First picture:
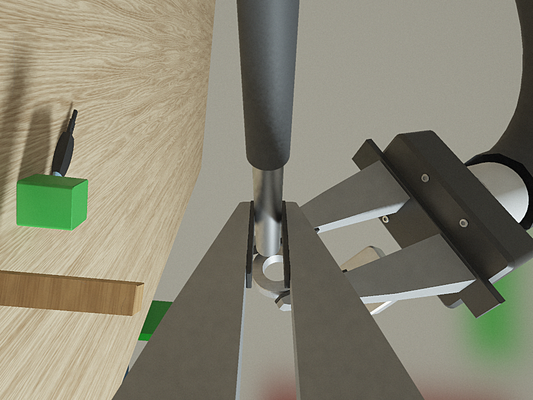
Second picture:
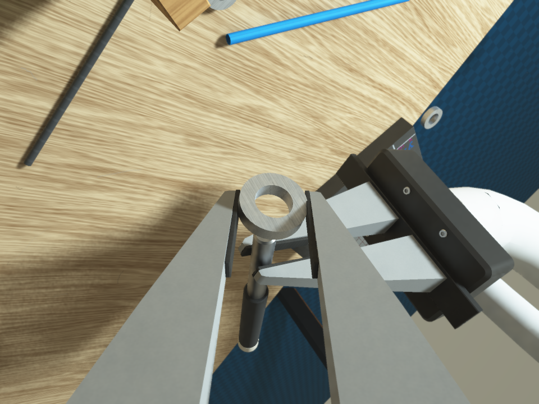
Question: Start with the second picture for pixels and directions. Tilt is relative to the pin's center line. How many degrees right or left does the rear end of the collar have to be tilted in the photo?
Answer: 6° left.
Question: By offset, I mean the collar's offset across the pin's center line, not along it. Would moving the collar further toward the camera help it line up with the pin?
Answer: No
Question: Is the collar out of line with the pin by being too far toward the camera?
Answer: Yes
